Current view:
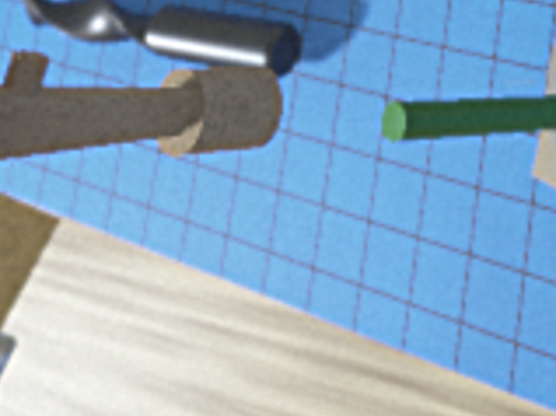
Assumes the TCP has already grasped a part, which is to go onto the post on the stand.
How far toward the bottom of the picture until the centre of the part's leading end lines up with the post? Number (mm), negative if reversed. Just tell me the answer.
2.6

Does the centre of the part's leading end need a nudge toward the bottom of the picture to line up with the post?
yes

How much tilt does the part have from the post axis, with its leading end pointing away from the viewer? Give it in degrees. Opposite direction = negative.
6

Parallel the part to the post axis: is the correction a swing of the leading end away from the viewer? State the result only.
no
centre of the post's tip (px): (393,121)
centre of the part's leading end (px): (258,106)
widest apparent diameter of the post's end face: 41 px
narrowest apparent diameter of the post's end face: 25 px
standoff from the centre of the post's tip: 22.4 mm
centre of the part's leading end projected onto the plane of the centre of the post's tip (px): (396,101)
